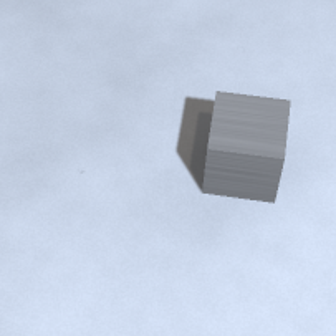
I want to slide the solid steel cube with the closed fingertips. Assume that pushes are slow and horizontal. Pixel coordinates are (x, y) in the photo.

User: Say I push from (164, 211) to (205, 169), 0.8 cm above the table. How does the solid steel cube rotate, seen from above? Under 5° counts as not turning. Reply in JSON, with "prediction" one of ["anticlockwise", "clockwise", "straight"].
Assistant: {"prediction": "clockwise"}
